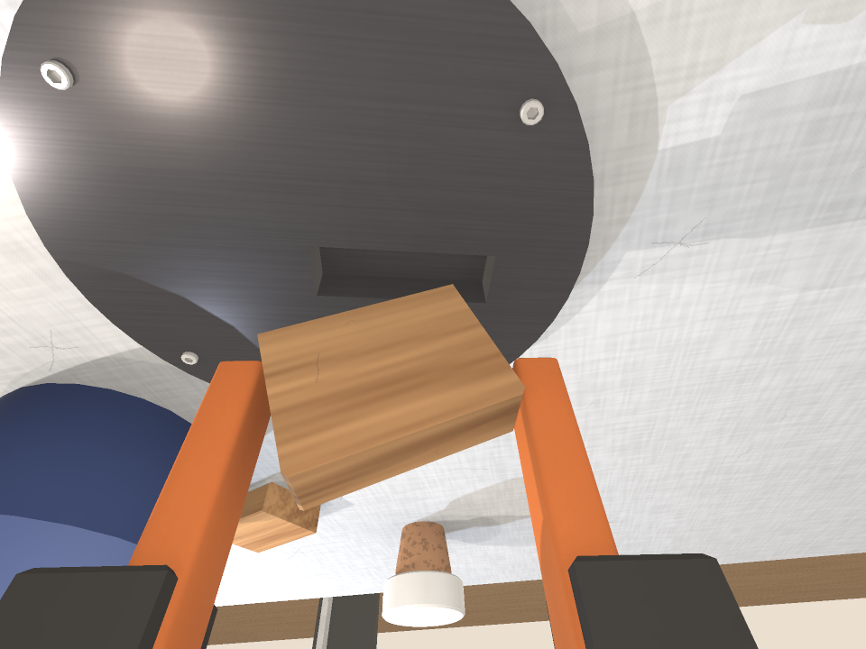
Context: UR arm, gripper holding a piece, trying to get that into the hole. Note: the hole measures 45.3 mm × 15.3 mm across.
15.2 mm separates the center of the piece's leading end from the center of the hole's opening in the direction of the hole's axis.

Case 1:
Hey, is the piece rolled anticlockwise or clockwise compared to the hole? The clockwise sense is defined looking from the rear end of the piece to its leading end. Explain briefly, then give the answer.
Across its leading end, its midline runs from (269, 353) to (447, 305)
Matched to the hole, that would run from (268, 349) to (446, 309)
So it's rolled about 4° anticlockwise
Final answer: anticlockwise

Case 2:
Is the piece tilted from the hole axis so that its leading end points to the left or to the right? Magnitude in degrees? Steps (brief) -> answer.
Leading end at (363, 328)
30 mm back along its center line: (407, 432)
If it were straight, that would be at (348, 441)
The difference has a component of 58.6 px to the right
At about 5.4 px/mm, that's 58.6 / 5.4 = 10.9 mm
Its rear end leans asin(10.9 / 30) = 21° that way, so its leading end points to the left
Final answer: 21 deg left

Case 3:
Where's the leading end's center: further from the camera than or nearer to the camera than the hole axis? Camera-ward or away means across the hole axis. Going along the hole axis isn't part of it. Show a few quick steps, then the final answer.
Leading end at (363, 328), hole at (403, 276)
Gap along the axis ≈ 15.2 mm
Pushed straight in, it lands at (369, 287)
Its miss has a component of 14.7 px further from the camera
Scale that way ≈ 3.06 px/mm
Offset = 14.7 / 3.06 = 4.8 mm
Final answer: further

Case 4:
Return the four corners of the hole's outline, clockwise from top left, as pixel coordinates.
(309, 246), (496, 256), (485, 303), (316, 295)

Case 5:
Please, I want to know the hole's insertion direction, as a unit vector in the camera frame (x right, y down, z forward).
[-0.02, -0.69, 0.72]

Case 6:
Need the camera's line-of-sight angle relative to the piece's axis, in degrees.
45

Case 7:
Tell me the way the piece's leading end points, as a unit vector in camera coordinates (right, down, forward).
[-0.38, -0.65, 0.65]
